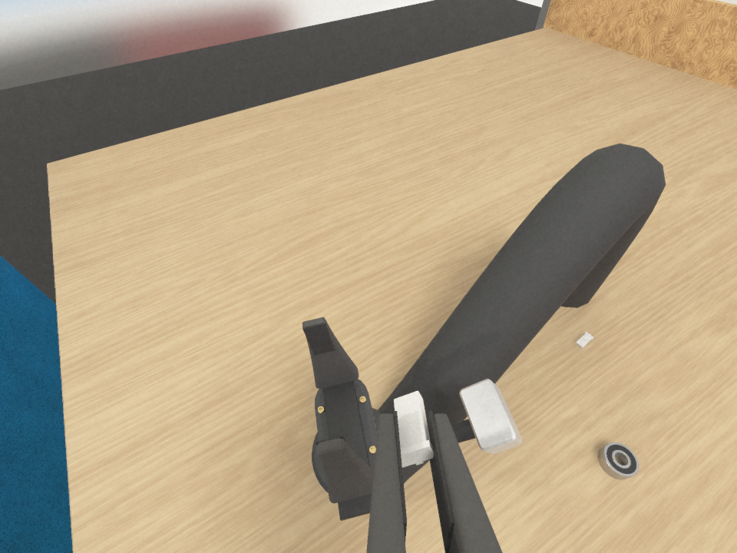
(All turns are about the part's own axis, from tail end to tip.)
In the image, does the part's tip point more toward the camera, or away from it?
Away
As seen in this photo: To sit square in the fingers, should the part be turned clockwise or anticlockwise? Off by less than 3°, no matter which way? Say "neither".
Clockwise
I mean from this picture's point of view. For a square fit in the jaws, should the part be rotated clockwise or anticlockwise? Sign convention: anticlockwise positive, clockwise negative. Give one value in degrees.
-26
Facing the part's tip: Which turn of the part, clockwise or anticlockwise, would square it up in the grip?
Anticlockwise
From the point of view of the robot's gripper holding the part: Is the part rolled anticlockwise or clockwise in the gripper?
Anticlockwise
